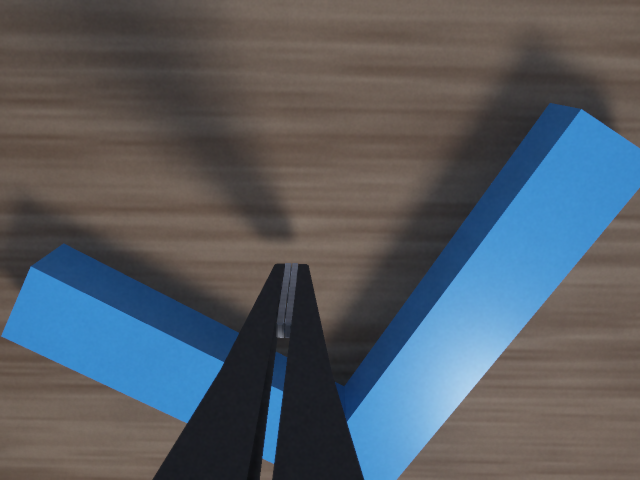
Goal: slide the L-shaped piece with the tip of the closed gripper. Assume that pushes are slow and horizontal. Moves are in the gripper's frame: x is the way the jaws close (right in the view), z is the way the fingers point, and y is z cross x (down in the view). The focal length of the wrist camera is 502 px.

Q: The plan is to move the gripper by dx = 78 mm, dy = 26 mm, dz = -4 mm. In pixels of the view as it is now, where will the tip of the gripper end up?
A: [517, 343]

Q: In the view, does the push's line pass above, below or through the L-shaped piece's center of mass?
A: Above it

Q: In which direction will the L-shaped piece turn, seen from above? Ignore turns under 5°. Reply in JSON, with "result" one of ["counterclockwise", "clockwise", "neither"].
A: {"result": "clockwise"}

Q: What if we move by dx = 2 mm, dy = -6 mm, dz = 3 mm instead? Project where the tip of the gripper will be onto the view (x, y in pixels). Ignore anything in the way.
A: [299, 249]

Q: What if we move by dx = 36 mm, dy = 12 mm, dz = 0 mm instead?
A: [397, 301]

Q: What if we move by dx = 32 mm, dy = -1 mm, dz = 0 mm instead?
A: [388, 269]

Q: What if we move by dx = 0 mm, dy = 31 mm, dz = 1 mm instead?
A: [292, 341]
